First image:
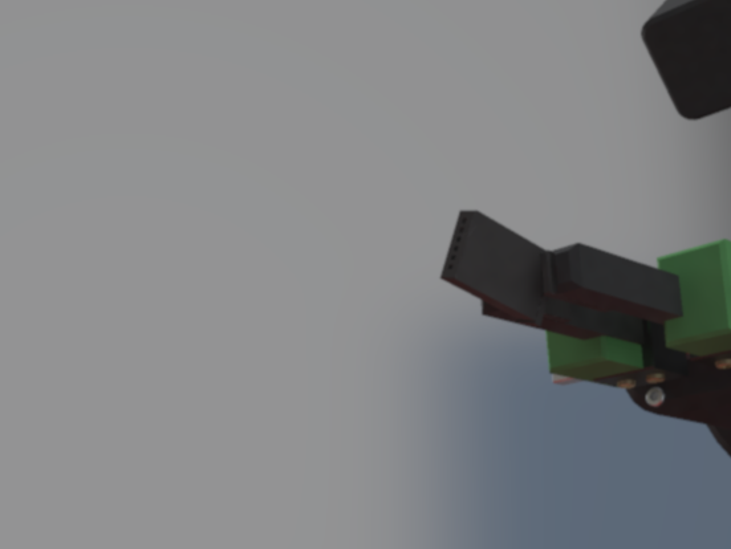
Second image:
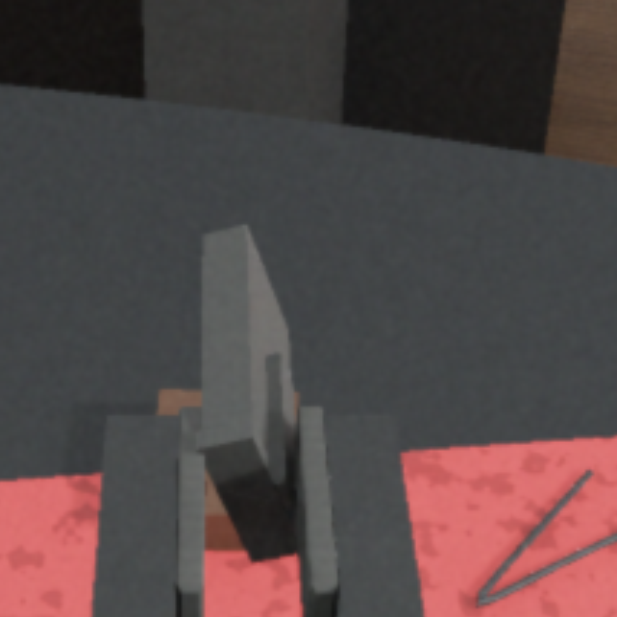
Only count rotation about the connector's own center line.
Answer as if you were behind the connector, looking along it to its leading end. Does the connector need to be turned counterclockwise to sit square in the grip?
No
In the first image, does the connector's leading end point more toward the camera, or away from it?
Toward
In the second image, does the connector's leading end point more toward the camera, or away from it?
Away
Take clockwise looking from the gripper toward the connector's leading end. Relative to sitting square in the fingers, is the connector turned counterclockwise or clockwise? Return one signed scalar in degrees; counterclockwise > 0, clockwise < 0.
18
